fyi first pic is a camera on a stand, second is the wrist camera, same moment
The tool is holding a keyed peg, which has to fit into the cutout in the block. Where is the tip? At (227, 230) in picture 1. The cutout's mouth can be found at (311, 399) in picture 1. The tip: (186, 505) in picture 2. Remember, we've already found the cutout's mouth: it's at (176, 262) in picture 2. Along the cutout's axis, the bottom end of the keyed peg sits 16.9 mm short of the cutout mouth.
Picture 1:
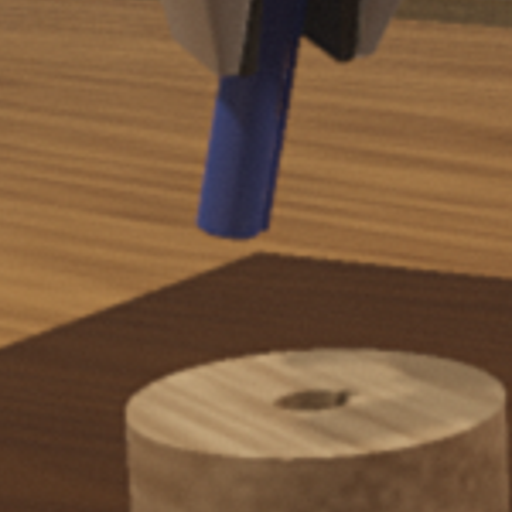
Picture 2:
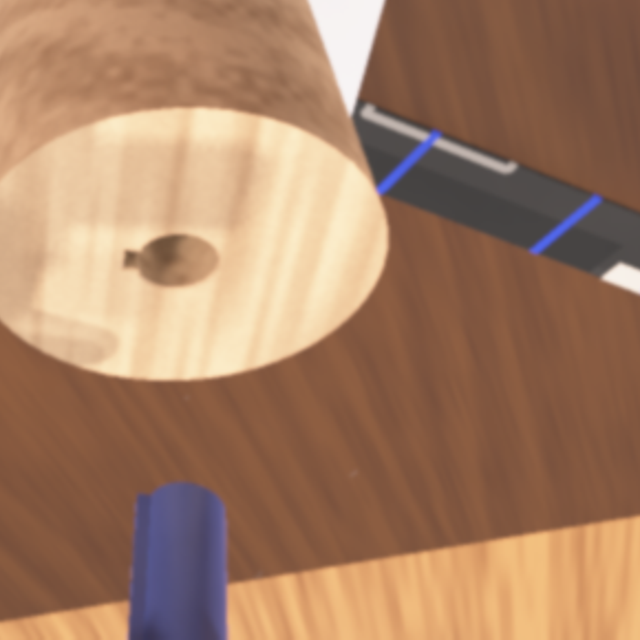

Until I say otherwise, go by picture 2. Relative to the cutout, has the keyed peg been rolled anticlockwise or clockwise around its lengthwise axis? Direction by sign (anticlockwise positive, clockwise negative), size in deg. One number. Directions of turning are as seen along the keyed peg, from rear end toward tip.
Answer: 0.0

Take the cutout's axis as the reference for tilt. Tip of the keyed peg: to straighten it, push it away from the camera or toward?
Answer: Toward

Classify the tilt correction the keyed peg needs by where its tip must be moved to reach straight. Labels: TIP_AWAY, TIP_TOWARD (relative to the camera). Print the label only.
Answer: TIP_TOWARD

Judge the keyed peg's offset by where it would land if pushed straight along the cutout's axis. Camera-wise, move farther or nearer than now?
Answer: Nearer

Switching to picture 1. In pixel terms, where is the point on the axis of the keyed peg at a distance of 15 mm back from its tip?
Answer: (247, 106)

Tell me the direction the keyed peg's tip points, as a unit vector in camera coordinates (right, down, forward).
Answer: [-0.16, 0.95, 0.28]

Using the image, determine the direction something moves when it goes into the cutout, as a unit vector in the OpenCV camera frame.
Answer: [0.05, 0.98, 0.21]

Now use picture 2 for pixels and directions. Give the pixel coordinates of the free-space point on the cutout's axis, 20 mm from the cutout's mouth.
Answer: (201, 447)

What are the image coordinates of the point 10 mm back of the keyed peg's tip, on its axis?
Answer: (185, 603)

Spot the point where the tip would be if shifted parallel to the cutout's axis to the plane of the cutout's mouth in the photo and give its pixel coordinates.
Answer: (169, 355)

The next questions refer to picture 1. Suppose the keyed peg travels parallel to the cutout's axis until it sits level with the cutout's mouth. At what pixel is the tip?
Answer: (235, 371)

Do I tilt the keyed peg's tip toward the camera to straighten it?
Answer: Yes.

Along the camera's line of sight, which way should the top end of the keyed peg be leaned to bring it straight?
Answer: Away from the camera
